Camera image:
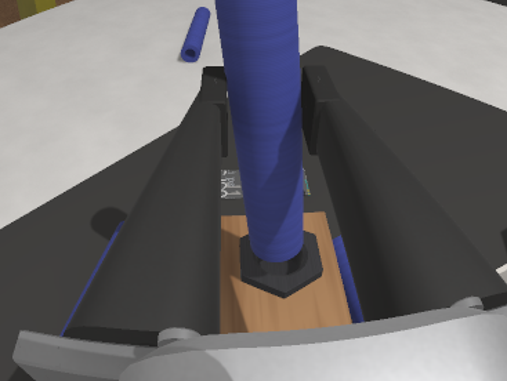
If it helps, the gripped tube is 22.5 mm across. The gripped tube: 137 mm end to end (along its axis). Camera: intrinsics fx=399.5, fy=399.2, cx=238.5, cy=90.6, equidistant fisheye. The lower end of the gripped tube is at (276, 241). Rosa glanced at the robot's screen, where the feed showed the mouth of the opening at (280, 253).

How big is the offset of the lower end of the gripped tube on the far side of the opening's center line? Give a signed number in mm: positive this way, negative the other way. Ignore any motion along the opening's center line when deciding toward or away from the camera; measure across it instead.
-9

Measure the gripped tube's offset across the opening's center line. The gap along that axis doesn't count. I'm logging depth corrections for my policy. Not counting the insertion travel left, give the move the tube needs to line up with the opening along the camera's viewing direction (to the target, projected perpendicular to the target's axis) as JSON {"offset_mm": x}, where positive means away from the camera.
{"offset_mm": 9}

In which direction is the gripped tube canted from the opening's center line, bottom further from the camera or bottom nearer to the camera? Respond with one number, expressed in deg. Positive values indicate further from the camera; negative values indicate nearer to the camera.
1

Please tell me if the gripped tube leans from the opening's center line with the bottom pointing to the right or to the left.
Right

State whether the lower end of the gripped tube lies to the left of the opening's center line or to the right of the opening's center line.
Left

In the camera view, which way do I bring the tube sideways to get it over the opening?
To the right
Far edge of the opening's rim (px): (282, 235)
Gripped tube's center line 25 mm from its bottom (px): (273, 201)
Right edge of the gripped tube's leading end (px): (303, 241)
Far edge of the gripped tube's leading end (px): (279, 221)
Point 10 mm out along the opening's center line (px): (281, 241)
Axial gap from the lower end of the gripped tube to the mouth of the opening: 21 mm
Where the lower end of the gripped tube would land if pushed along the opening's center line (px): (273, 268)
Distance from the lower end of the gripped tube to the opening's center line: 10 mm
